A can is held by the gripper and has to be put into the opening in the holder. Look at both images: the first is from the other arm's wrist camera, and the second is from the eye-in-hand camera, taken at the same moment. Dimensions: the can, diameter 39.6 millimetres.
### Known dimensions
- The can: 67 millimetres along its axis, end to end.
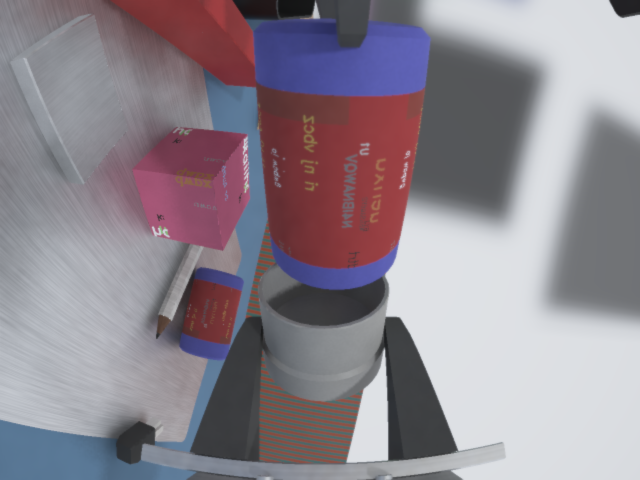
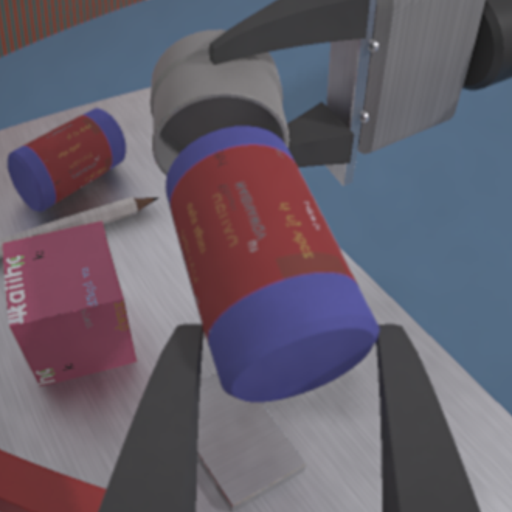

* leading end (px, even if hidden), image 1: (334, 247)
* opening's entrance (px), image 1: (323, 283)
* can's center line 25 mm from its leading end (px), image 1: (337, 178)
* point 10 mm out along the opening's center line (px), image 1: (323, 258)
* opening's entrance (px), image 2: (221, 148)
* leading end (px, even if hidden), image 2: (227, 173)
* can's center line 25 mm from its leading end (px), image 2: (251, 235)
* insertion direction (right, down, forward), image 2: [-0.15, -0.77, 0.62]
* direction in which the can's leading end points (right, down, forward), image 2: [-0.33, -0.73, 0.60]
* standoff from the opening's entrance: 0.0151 m
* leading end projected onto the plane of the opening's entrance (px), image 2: (223, 140)
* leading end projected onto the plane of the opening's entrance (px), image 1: (333, 285)
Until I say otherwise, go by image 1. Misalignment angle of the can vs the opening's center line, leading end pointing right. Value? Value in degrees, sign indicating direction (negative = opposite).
-1
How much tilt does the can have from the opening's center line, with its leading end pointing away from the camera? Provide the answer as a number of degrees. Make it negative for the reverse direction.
11
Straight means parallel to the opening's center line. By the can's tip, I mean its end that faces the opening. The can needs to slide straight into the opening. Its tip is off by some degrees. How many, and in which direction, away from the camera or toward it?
11 degrees, away from the camera.
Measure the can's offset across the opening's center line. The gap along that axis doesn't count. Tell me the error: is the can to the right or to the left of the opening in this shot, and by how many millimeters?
To the right, 3.3 millimeters
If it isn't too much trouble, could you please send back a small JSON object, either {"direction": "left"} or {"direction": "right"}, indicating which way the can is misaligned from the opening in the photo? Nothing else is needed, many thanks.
{"direction": "right"}
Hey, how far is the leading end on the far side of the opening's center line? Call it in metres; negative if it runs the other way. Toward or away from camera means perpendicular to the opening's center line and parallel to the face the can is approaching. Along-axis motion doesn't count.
-0.0011
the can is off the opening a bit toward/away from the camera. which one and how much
toward, 1.1 mm
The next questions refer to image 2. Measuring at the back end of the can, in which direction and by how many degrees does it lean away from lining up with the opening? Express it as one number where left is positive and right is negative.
-11°
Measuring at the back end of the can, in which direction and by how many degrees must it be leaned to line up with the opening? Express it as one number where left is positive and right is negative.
+11°
